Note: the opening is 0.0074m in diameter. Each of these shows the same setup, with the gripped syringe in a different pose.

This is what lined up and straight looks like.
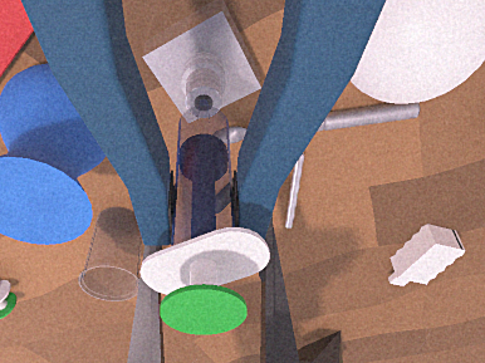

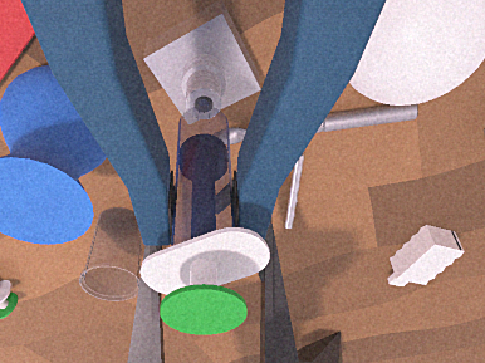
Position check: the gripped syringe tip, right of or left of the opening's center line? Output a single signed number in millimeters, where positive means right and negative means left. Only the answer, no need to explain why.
0
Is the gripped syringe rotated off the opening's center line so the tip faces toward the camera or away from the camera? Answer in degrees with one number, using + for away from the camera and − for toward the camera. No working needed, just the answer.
0
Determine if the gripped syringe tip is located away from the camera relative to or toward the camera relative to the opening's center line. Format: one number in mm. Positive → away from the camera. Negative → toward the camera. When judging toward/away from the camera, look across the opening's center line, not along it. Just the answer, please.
-1
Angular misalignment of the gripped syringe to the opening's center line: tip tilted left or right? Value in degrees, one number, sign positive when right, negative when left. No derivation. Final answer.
0

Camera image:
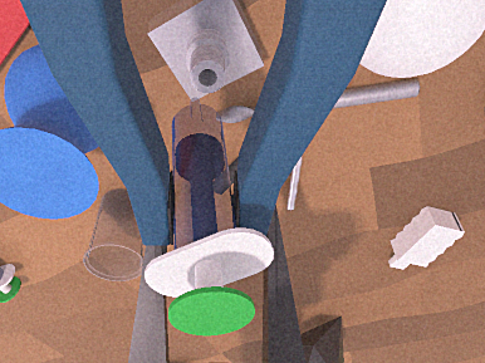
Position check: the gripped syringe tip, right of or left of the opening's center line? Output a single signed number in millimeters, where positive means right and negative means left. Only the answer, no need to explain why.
-5
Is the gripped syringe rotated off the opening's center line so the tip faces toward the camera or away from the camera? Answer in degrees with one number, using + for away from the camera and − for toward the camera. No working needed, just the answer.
-1
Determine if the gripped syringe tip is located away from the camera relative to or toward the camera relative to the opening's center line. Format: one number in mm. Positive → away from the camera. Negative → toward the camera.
+3
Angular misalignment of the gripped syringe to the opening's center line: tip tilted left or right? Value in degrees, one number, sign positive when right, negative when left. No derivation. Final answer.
-3

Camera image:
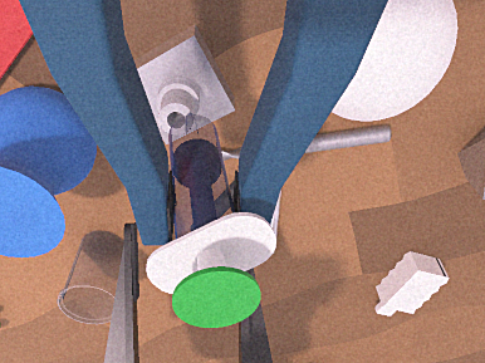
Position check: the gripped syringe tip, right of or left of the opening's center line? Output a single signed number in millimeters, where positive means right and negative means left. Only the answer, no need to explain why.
+6
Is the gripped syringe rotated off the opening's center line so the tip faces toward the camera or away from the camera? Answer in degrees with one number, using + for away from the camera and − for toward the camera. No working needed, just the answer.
+1
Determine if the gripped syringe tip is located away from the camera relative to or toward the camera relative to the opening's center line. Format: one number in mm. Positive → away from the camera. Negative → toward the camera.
-2
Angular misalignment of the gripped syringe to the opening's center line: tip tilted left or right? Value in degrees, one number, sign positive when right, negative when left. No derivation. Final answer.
-6

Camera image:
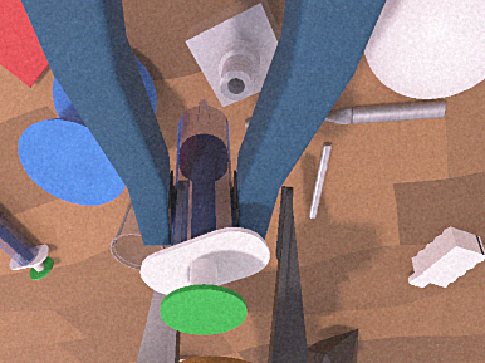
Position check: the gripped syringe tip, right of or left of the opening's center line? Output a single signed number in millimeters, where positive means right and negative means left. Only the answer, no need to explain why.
-12
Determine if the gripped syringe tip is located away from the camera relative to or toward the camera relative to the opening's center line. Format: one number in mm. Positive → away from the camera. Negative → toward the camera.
-3
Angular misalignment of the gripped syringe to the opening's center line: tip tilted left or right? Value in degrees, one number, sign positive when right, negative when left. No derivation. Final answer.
-7

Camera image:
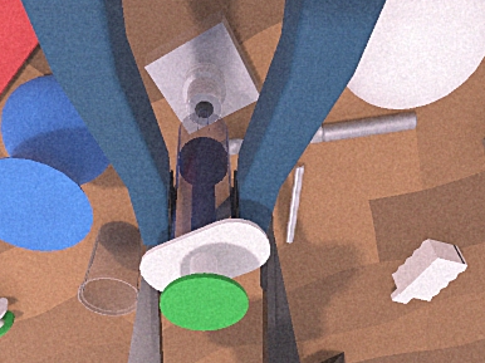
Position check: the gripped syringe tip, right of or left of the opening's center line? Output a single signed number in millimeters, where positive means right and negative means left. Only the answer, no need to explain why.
-1
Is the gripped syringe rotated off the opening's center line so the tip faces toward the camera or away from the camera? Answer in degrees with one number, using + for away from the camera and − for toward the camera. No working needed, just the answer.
0
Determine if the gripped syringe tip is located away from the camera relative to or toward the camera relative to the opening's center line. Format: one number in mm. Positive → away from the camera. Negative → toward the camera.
+1
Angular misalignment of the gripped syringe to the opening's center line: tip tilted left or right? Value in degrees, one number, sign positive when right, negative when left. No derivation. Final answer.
0

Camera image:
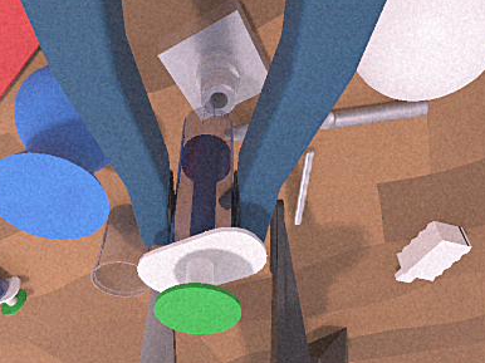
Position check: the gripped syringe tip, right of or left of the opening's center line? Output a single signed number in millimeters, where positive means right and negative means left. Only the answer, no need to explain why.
-4
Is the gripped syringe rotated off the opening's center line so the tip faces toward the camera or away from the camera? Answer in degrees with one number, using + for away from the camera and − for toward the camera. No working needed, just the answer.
+1
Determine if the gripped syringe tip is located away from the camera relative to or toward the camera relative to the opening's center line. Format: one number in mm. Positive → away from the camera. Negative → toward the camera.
-1
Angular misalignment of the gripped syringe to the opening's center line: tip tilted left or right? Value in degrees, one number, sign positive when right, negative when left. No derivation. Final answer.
+2

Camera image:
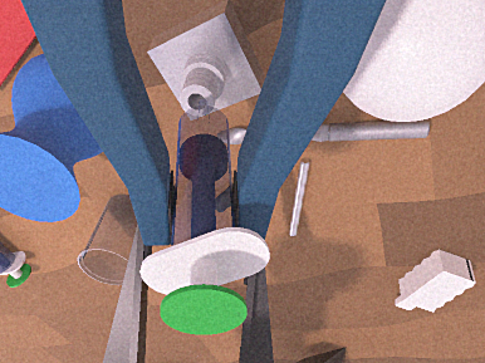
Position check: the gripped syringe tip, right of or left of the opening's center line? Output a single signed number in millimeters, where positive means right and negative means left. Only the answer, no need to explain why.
+3
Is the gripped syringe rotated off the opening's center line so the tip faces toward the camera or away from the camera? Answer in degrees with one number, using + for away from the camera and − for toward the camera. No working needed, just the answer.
+3
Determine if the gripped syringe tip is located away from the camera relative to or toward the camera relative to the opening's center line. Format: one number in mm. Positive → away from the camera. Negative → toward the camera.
-2
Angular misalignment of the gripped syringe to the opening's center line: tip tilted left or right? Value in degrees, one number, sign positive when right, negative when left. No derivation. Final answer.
-9
